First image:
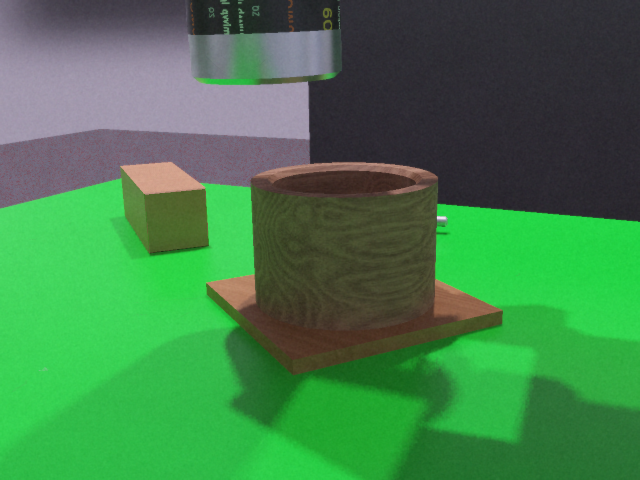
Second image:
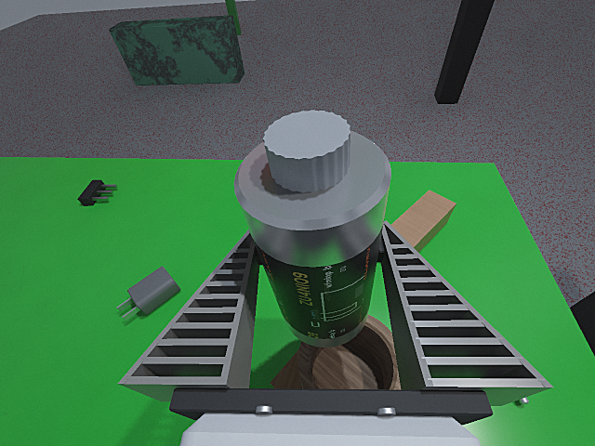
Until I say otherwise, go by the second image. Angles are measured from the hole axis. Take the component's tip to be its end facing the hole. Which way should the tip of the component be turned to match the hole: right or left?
Left
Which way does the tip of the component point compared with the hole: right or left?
Right
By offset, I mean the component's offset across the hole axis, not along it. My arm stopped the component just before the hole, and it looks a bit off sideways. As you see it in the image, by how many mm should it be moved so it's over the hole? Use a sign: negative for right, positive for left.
-18.9 mm
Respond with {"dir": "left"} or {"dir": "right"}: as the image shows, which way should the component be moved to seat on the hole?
{"dir": "right"}
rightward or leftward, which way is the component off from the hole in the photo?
leftward
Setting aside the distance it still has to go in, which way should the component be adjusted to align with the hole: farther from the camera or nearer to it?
Nearer
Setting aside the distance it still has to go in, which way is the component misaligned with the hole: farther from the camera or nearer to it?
Farther
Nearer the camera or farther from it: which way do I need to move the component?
Nearer the camera.
